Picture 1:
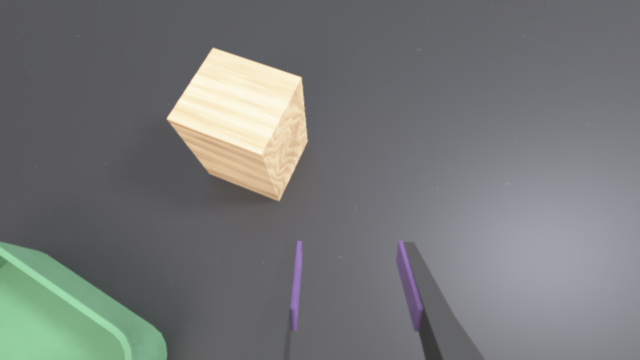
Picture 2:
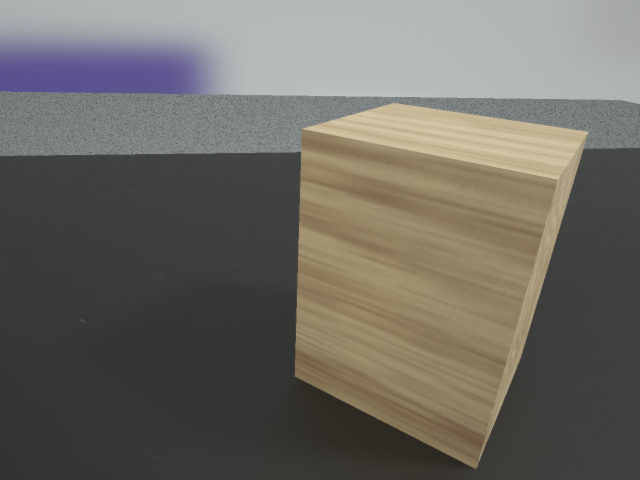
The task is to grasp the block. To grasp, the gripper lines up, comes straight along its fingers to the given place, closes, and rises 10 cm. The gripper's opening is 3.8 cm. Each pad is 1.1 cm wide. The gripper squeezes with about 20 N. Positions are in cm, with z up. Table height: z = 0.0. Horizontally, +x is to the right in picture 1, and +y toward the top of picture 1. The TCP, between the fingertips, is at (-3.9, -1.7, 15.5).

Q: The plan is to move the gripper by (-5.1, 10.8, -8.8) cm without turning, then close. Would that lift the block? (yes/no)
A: no

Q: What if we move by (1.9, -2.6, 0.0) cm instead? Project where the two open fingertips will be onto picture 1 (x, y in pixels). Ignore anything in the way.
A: (351, 321) and (454, 322)

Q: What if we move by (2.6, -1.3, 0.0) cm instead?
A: (368, 285) and (467, 285)

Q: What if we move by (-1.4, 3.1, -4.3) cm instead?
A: (282, 207) and (352, 207)

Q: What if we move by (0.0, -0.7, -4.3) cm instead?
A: (306, 279) and (381, 279)

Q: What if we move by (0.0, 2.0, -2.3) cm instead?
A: (305, 217) and (384, 217)

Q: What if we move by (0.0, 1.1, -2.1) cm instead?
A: (304, 236) and (386, 236)

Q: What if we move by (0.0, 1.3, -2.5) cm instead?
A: (305, 232) and (384, 232)
